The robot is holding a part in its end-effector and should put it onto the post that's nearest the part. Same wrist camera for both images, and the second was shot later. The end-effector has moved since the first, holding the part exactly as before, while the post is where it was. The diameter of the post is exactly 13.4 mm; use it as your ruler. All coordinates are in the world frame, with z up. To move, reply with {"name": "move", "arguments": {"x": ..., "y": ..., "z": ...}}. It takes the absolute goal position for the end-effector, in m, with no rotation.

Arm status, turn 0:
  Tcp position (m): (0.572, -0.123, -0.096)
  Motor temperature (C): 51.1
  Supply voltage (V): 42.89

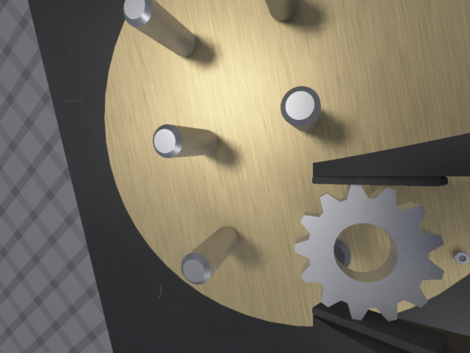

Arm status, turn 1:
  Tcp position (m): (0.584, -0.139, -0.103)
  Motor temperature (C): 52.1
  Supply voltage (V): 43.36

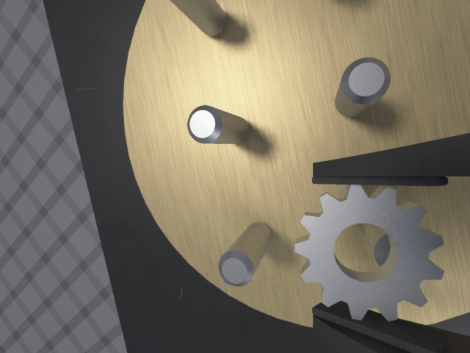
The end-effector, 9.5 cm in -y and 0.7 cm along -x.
{"name": "move", "arguments": {"x": 0.577, "y": -0.234, "z": -0.103}}

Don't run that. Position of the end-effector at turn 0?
(0.572, -0.123, -0.096)
